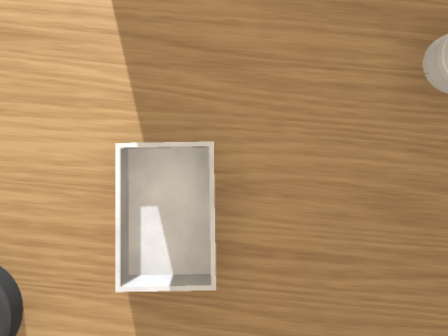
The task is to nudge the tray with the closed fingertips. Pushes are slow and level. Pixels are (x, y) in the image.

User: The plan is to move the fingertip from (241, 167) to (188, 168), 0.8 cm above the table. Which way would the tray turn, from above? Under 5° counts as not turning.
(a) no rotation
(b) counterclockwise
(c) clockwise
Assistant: b
